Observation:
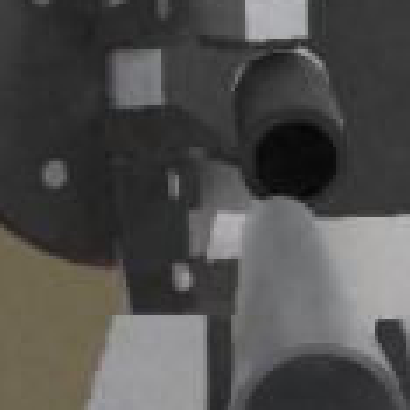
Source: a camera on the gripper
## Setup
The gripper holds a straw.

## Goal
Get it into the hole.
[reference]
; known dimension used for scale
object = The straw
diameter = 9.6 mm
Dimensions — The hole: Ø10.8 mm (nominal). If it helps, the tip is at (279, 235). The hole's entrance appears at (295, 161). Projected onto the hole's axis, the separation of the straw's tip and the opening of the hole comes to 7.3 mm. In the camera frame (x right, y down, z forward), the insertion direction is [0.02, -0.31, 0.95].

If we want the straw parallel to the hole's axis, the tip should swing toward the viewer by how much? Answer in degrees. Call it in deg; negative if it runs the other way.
+14

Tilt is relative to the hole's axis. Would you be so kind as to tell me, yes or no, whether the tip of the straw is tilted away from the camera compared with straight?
Yes
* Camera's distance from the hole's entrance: 20.5 cm
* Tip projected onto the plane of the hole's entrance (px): (276, 216)
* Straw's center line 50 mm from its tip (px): (289, 283)

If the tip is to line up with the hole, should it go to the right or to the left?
Right

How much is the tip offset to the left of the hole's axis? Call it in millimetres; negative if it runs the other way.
+3.7
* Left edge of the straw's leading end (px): (241, 242)

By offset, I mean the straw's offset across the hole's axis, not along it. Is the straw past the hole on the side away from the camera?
Yes

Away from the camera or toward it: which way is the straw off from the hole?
away
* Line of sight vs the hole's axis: 17°
